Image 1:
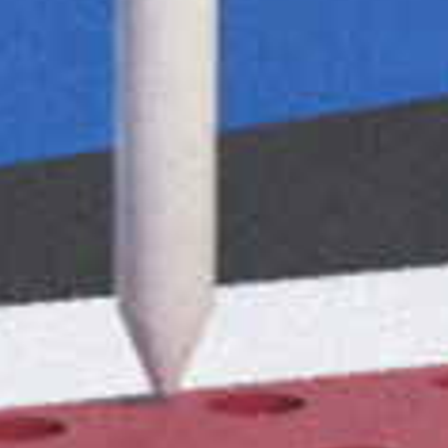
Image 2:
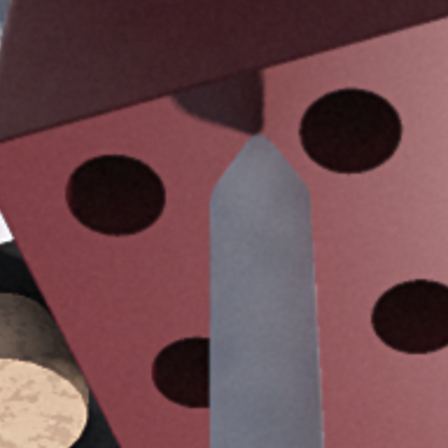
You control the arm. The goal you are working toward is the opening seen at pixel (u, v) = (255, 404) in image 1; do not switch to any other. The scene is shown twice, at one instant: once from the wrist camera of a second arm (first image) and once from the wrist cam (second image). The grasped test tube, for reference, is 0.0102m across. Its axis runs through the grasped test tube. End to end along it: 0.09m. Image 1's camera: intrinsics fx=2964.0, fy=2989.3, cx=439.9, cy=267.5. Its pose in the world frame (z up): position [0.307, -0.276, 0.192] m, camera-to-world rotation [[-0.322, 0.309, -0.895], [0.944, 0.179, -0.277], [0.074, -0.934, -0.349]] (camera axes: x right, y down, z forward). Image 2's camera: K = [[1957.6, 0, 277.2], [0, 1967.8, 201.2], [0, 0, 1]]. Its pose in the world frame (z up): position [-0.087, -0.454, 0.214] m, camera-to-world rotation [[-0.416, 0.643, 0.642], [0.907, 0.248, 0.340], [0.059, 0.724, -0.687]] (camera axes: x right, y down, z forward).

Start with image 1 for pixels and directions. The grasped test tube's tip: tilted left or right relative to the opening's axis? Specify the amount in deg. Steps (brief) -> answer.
Tip at [164, 391]
30 mm back along its center line: [165, 110]
If it were straight, that would be at [158, 105]
The difference has a component of 7.8 px right
At about 9.76 px/mm, that's 7.8 / 9.76 = 0.8 mm
Its back end leans asin(0.8 / 30) = 2° that way, so its tip points left
So: Left, 2°
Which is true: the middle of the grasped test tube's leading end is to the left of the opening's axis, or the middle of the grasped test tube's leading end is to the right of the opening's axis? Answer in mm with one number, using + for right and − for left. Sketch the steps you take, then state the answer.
Tip at [164, 391], opening at [255, 404]
Gap along the axis ≈ 1.7 mm
Pushed straight in, it lands at [164, 407]
Its miss has a component of 91.5 px left
Scale that way ≈ 9.51 px/mm
Offset = 91.5 / 9.51 = 9.6 mm
So: -9.6
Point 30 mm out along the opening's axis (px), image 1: [251, 120]
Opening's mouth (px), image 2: [350, 131]
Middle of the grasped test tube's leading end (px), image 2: [259, 144]
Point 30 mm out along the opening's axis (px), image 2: [360, 313]
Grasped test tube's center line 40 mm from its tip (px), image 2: [266, 430]
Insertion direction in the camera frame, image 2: [0.00, -0.59, 0.81]
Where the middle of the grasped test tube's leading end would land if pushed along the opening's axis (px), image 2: [259, 134]
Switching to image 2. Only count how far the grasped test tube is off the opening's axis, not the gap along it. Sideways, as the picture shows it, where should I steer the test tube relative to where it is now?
Further right
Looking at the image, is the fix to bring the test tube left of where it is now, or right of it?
The fix is to bring it right.
